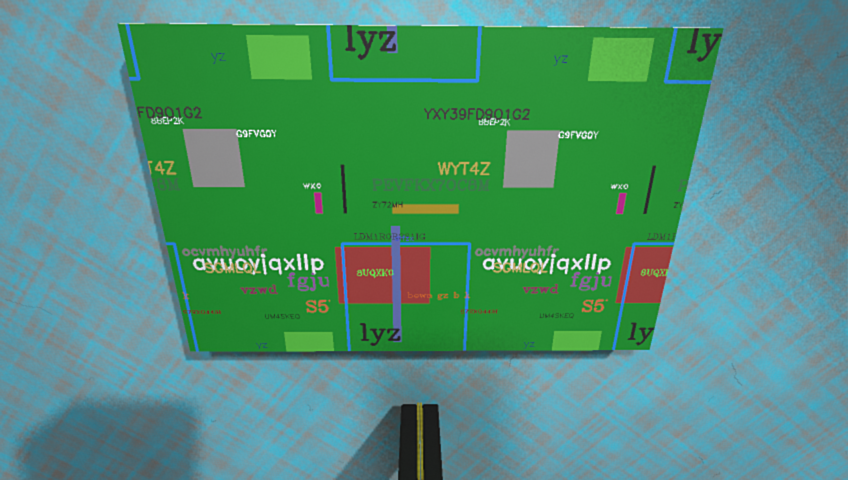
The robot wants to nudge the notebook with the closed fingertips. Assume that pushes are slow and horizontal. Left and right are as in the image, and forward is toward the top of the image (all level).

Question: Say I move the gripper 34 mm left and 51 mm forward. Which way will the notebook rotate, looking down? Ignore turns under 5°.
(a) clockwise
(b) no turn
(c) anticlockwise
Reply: a
